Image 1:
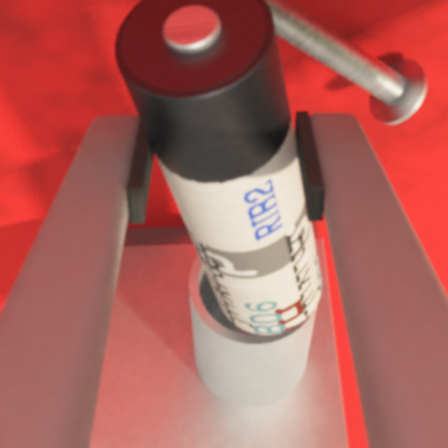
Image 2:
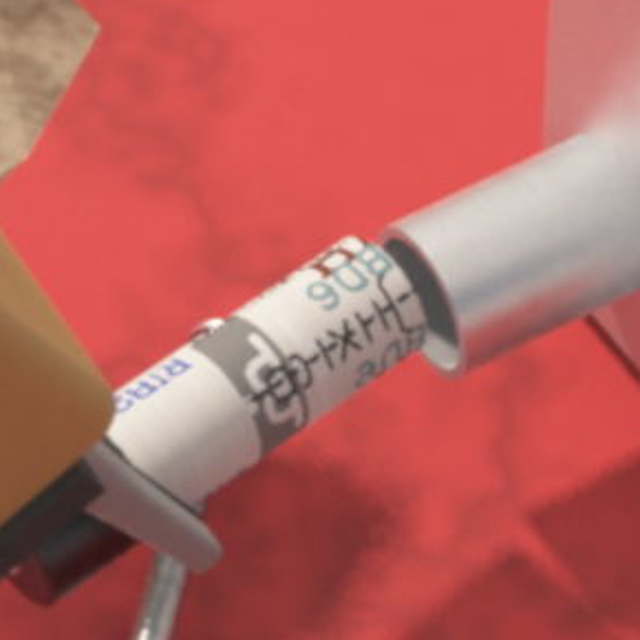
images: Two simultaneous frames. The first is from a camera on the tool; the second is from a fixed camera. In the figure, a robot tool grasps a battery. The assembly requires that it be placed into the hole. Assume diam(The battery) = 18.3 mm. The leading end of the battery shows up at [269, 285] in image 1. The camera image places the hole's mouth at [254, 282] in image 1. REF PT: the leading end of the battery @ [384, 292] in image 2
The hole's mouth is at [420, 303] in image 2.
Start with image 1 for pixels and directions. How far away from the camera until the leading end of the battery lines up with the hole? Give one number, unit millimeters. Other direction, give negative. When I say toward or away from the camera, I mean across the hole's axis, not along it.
3
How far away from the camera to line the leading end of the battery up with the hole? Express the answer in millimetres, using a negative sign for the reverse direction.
3
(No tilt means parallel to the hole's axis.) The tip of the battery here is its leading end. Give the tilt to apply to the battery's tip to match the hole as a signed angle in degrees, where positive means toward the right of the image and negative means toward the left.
-9.5°
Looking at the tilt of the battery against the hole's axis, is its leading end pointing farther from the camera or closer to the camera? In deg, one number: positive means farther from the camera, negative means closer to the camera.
1.4
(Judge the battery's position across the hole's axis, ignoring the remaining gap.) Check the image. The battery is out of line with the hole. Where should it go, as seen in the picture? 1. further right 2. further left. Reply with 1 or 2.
2
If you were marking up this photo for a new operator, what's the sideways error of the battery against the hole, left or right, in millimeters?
Right, 3 mm
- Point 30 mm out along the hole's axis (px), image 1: [258, 192]
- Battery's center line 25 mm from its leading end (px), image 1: [247, 213]
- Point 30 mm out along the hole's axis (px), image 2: [233, 394]
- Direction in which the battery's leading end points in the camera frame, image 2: [0.74, -0.48, 0.48]
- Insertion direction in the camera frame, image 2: [0.84, -0.39, 0.38]
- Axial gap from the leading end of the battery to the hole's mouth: 4 mm
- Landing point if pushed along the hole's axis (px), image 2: [411, 278]
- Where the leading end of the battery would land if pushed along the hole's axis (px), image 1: [268, 297]
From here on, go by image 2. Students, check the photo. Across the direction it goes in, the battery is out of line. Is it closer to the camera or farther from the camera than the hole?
Closer
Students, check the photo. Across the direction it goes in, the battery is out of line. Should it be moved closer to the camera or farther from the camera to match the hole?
Farther
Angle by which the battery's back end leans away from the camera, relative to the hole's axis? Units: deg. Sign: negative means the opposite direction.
-5.7
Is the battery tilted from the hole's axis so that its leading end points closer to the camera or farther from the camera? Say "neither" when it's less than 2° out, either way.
Farther
